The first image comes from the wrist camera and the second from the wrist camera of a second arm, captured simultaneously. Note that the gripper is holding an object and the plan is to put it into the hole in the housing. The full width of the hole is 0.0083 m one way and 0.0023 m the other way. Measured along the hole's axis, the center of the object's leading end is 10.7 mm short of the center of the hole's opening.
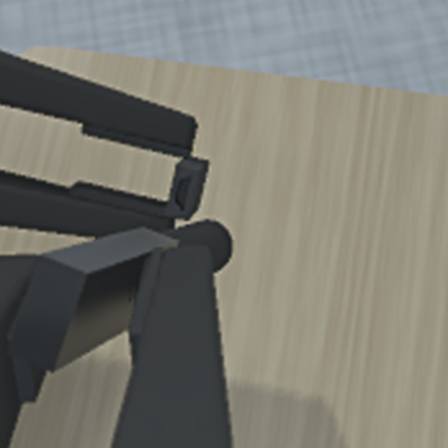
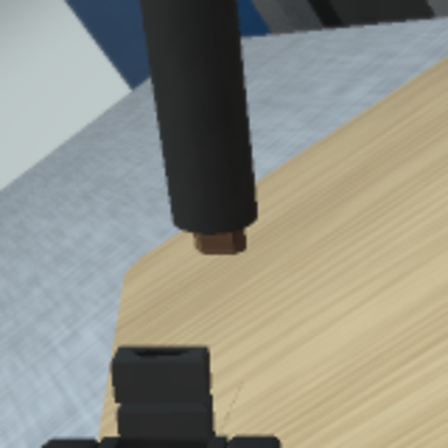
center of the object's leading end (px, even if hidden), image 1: (213, 244)
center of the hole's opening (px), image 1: (182, 193)
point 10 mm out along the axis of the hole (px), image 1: (175, 198)
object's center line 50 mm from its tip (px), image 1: (136, 276)
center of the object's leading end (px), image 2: (219, 252)
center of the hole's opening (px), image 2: (160, 352)
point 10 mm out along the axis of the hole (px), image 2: (153, 280)
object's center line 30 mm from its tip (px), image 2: (191, 27)
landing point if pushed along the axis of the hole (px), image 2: (224, 324)
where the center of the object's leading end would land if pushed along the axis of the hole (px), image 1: (217, 235)
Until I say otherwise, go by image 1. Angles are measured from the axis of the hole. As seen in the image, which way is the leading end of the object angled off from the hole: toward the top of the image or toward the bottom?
bottom
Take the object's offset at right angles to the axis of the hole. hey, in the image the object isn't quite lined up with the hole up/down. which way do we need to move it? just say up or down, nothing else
up
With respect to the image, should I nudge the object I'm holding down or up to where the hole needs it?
up
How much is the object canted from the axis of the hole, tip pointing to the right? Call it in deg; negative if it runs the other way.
+8
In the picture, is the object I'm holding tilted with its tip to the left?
No
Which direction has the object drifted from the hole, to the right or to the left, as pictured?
It has drifted to the right.
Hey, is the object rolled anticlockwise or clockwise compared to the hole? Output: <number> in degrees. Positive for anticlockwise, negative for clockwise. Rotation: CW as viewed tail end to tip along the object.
-6
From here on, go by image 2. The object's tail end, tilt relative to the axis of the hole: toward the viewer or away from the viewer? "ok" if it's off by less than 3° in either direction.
toward
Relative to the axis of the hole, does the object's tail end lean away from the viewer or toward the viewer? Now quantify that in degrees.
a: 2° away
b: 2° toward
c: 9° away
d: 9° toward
d
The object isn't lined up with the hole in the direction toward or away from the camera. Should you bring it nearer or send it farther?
Nearer
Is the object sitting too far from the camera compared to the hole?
Yes
